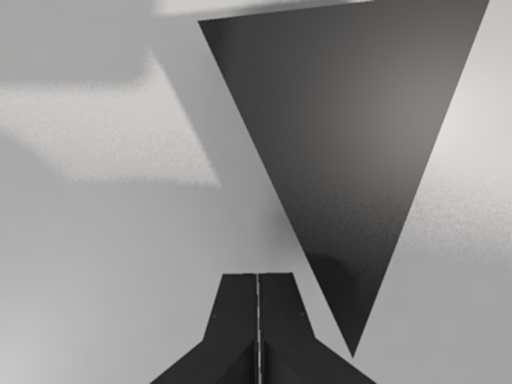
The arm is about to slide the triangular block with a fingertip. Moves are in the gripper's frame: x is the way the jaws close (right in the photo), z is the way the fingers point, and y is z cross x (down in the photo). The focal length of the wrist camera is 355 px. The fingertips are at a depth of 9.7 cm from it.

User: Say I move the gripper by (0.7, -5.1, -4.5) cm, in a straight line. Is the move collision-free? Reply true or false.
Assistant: false
